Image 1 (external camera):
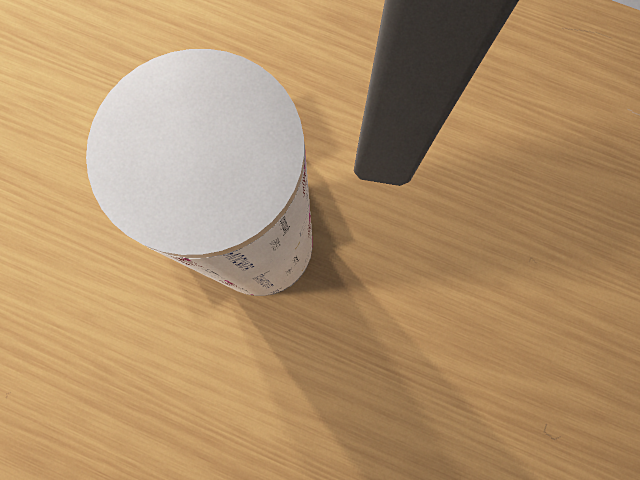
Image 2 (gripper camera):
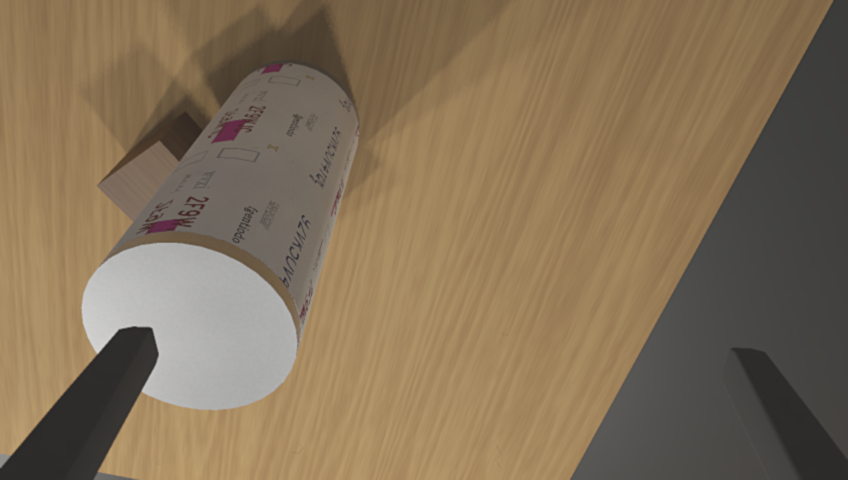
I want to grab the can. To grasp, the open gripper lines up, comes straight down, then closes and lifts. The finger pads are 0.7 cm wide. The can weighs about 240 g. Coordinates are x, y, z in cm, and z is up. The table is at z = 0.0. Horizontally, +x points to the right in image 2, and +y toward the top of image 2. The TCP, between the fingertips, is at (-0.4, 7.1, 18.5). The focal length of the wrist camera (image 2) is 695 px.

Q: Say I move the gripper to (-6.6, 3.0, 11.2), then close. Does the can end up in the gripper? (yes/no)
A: yes

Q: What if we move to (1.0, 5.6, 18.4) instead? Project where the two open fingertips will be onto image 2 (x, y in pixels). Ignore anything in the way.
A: (261, 411) and (789, 431)

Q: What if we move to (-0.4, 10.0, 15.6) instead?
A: (184, 93) and (708, 107)

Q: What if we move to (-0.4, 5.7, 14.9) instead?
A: (233, 281) and (651, 296)
